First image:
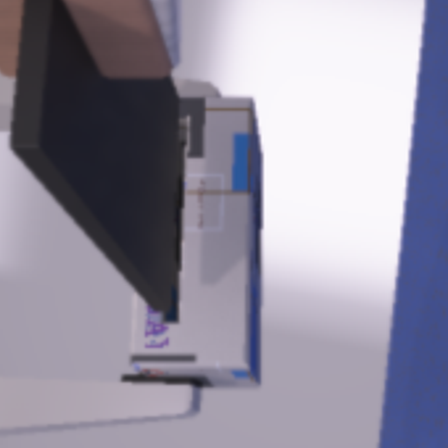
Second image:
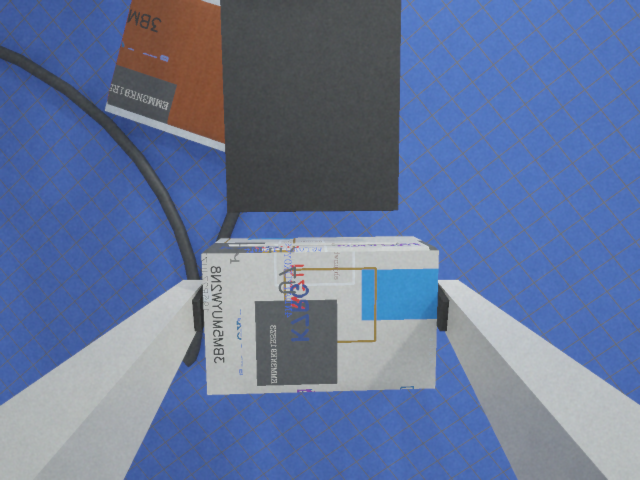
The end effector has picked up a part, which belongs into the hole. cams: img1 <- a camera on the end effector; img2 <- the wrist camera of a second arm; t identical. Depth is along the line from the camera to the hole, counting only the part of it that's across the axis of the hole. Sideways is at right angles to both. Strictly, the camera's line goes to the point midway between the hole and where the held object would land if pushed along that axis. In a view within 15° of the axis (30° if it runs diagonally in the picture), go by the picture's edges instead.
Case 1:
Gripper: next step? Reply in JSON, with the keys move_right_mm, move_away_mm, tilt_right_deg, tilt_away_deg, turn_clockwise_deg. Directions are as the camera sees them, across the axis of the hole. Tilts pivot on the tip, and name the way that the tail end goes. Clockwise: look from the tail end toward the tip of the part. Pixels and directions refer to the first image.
{"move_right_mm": 0.0, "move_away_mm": 0.0, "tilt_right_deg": 0, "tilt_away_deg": 0, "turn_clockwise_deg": 0}
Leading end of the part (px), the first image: (167, 202)
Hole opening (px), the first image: (174, 216)
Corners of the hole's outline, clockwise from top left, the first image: (170, 117), (187, 117), (178, 322), (161, 322)
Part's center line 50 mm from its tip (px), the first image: (119, 107)
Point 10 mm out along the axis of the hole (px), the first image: (167, 202)
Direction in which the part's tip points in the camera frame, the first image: [0.00, 0.26, 0.97]
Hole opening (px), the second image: (313, 244)
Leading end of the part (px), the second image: (313, 211)
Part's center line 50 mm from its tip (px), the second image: (311, 38)
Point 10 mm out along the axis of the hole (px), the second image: (313, 211)
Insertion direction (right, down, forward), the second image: [0.01, 0.99, 0.13]
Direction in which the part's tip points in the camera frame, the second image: [0.01, 0.99, 0.13]
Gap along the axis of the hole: 10.2 mm
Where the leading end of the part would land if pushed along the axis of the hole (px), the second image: (313, 244)
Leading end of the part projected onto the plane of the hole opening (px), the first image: (174, 216)
